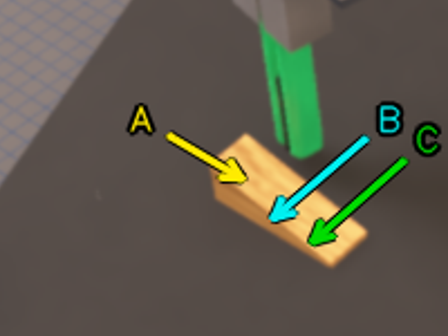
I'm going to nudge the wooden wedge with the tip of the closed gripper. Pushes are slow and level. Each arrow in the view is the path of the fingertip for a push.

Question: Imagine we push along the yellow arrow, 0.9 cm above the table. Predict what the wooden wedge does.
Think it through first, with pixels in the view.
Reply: The push goes from [170, 136] to [241, 178].
In the view, it goes mostly right.
The center of mass is at [274, 196].
The push's line passes through the center of mass.
Pushing right, through the center of mass, slides it with almost no turn.
Answer: It slides along with almost no turn.
